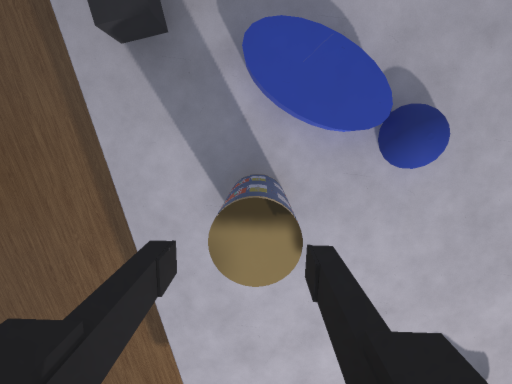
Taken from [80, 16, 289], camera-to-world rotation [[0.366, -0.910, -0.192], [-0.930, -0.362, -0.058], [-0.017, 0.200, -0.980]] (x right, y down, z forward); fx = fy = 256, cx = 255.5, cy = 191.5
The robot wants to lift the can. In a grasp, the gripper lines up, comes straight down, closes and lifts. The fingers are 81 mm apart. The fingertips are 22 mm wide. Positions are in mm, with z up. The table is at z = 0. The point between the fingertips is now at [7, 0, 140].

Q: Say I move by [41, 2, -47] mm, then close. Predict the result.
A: It slips out as the fingers close.

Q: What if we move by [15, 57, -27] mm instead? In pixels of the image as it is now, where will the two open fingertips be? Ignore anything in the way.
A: [119, 193] and [233, 196]

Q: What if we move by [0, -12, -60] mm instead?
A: [211, 230] and [306, 233]

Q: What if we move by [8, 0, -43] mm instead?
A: [197, 222] and [300, 225]

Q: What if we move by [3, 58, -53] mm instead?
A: [131, 199] and [230, 202]
